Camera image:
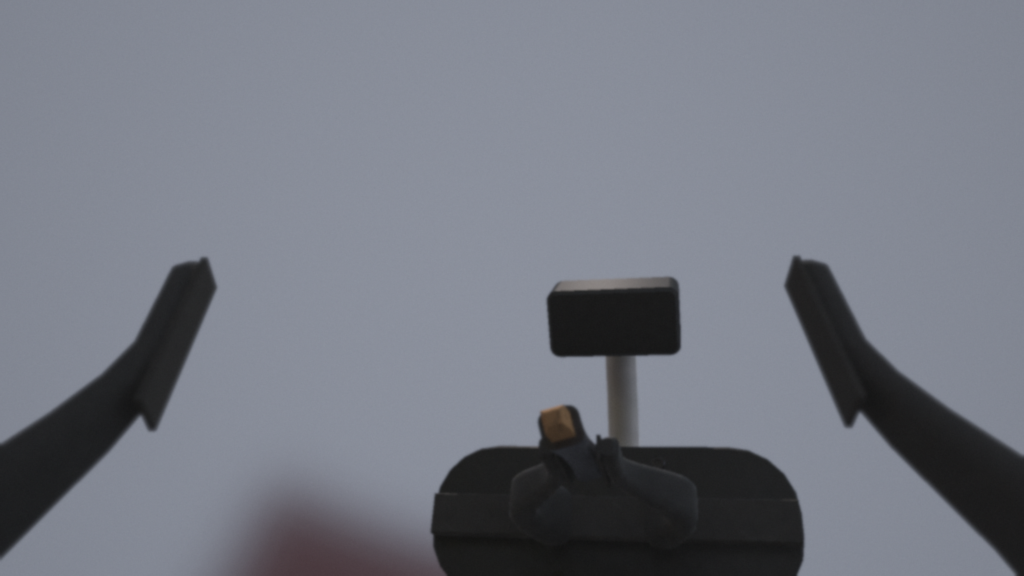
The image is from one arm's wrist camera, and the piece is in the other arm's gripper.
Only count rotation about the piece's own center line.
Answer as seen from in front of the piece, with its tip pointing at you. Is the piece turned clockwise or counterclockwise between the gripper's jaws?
counterclockwise

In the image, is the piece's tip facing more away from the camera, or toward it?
toward

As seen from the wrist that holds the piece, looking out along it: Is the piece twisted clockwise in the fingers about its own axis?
yes

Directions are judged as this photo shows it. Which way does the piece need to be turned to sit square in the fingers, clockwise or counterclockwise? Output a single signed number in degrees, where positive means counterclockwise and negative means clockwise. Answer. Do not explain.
-16
